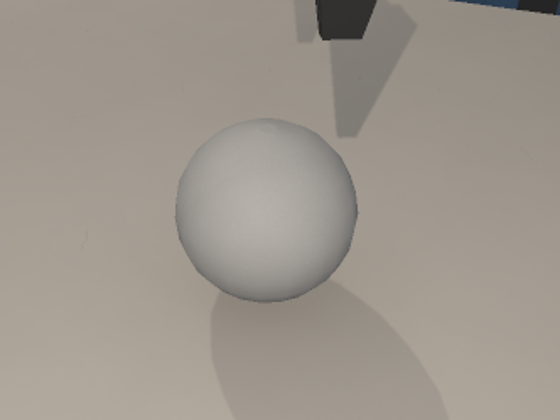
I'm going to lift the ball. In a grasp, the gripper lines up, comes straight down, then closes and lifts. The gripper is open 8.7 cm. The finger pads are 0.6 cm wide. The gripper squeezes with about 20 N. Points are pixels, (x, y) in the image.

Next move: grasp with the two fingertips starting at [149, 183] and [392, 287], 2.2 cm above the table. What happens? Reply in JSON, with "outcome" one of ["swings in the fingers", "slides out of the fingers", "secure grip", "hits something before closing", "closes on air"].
{"outcome": "secure grip"}
